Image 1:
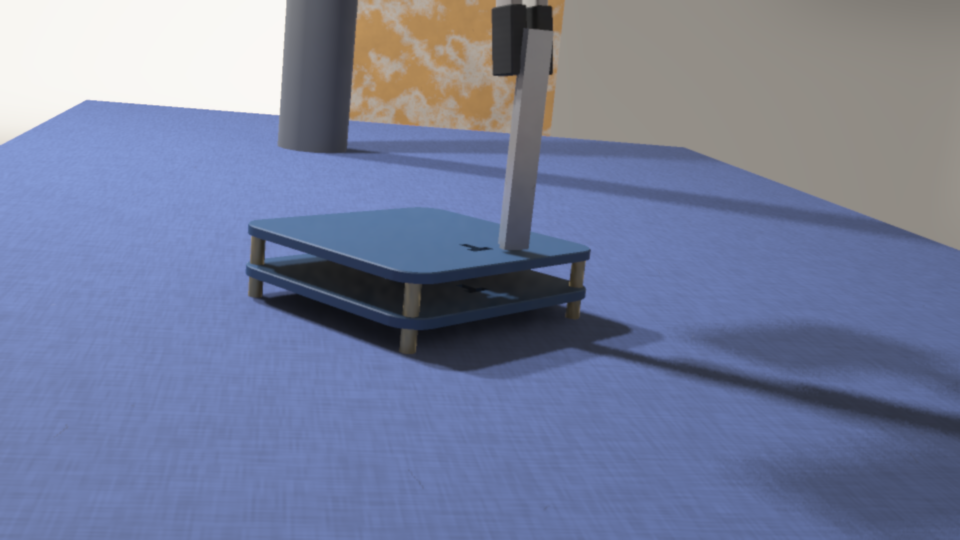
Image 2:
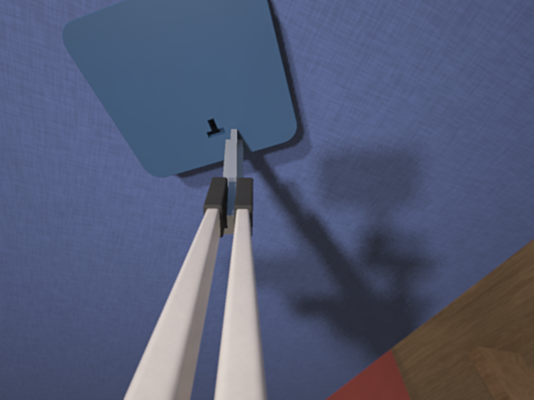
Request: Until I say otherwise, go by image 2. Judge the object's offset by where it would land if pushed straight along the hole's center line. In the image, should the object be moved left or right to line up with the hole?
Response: Left
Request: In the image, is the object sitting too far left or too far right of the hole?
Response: Right
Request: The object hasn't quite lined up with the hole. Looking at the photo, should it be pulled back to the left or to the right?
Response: It should be pulled back to the left.
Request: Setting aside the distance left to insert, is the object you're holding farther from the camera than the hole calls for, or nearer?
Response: Farther
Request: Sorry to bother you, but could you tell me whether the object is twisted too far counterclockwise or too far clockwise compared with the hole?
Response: Clockwise
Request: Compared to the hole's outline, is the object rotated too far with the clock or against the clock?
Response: with
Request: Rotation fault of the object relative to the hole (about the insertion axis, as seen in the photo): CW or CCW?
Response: CW
